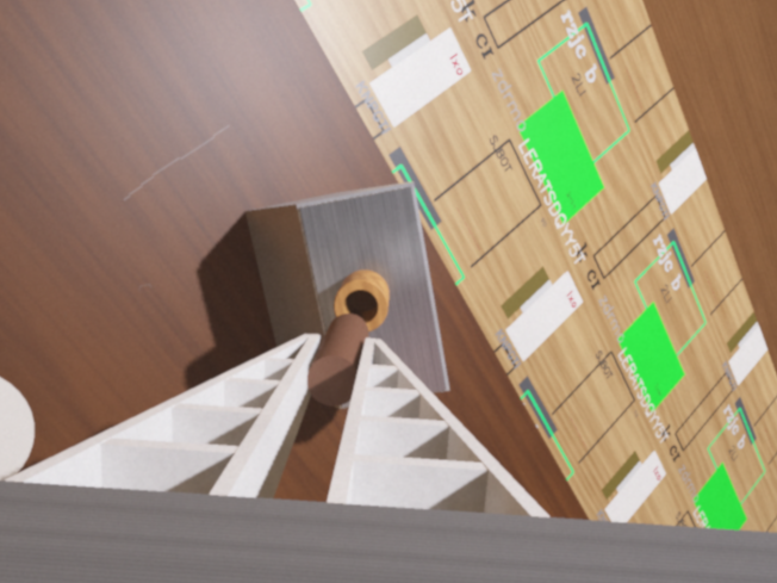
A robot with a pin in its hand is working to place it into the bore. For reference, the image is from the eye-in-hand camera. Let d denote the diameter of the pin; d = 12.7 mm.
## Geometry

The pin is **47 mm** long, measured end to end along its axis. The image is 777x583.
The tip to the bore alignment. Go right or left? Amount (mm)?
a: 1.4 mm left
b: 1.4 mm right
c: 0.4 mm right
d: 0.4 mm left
b
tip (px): (348, 333)
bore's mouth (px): (360, 306)
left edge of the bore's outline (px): (343, 306)
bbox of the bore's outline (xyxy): [343, 289, 378, 324]
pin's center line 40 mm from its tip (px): (335, 372)
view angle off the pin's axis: 15°
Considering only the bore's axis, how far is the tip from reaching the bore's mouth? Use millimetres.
Hard to tell from nearly end-on: probably 20 to 45 mm. A side view would help.
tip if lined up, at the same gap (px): (352, 333)
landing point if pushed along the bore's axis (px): (357, 306)
